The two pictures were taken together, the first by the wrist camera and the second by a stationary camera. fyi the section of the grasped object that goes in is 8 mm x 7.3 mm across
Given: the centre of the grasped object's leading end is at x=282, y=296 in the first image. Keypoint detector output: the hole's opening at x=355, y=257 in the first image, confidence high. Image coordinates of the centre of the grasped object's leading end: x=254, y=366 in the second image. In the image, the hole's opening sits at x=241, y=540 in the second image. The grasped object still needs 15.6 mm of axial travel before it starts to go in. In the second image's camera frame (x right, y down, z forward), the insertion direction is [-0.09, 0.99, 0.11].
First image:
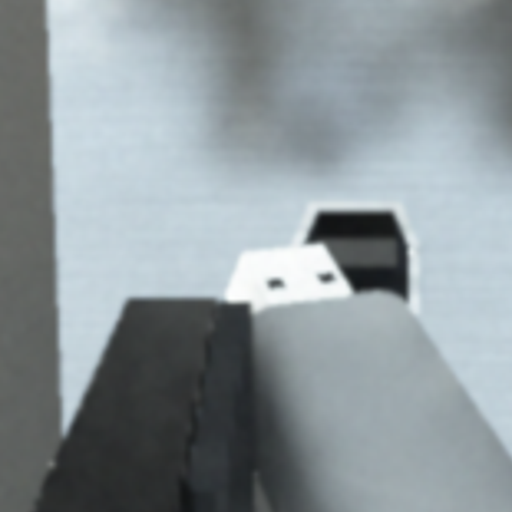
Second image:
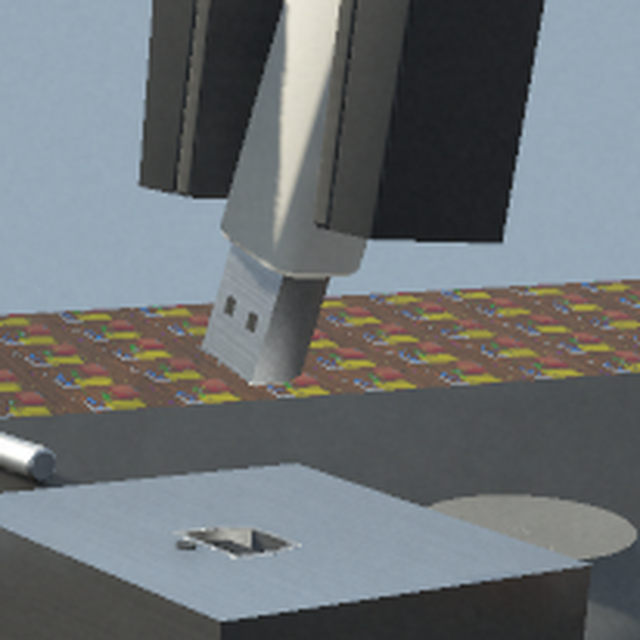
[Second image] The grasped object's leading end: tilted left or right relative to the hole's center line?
left
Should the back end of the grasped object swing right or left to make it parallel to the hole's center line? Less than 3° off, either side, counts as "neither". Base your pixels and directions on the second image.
left
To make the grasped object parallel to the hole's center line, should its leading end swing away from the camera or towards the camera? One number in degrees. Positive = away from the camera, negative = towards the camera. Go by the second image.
-11.5
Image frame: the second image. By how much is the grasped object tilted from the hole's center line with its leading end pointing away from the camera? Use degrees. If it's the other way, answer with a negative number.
11.5
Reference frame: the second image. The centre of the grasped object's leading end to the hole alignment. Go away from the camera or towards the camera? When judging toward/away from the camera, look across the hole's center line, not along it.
towards
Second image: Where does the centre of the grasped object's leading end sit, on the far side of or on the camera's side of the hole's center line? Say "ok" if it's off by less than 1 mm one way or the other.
far side
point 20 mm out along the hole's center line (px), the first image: x=353, y=378
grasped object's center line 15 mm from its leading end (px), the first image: x=336, y=393
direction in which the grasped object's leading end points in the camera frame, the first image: [-0.27, -0.20, 0.94]
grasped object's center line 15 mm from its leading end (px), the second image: x=296, y=224
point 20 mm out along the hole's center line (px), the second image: x=259, y=332
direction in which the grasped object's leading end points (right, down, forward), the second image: [-0.27, 0.91, 0.30]
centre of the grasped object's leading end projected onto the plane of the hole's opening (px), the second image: x=240, y=523
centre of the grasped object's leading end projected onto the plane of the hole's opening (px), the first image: x=291, y=208
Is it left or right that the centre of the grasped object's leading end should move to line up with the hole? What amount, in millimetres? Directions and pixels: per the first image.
5 mm right
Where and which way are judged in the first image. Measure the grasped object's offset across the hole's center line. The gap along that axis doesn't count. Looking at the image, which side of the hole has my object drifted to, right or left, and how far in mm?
Left, 5 mm
